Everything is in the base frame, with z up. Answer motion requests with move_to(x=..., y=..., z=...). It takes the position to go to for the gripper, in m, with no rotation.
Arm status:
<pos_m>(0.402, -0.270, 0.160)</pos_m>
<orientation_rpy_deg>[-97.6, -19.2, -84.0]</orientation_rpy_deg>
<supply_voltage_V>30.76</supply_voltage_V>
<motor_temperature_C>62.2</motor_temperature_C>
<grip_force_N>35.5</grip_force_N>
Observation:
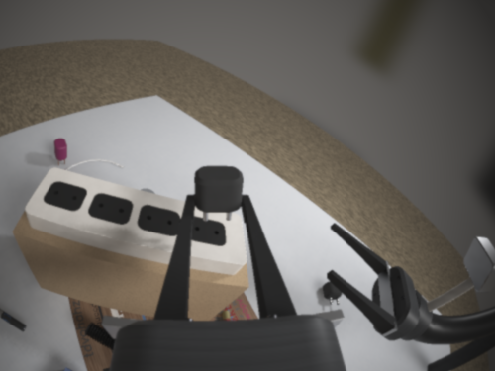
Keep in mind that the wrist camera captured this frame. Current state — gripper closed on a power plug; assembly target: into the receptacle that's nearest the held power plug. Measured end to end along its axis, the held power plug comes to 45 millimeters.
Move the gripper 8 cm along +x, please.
move_to(x=0.482, y=-0.270, z=0.160)
